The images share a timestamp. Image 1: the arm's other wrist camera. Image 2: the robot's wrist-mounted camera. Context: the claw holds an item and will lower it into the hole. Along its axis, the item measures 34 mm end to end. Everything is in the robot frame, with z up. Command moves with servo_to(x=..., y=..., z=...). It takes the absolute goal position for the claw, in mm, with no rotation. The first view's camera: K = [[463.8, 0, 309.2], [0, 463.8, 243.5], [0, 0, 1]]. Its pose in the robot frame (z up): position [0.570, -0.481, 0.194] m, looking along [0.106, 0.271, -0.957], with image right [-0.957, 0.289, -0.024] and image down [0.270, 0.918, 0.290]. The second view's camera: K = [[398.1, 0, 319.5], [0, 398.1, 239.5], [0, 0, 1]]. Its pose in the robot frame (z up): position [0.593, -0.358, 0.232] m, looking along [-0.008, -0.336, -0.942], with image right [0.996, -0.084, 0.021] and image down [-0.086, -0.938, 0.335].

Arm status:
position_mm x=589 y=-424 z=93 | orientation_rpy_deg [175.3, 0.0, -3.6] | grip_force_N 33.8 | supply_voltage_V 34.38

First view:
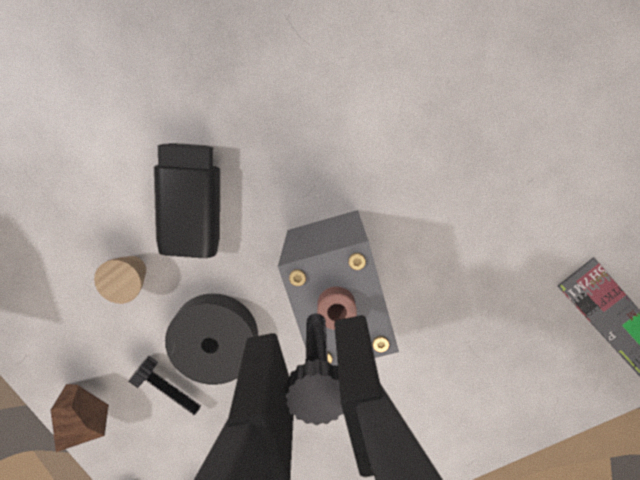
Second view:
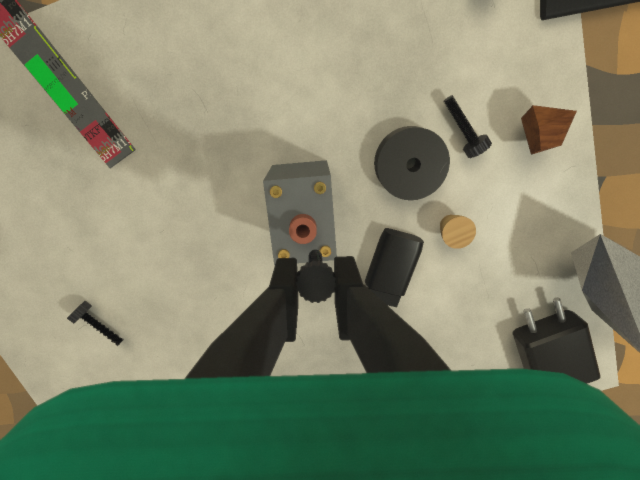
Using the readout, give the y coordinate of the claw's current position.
-424
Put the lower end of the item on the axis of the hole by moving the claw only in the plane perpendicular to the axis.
servo_to(x=584, y=-418, z=93)
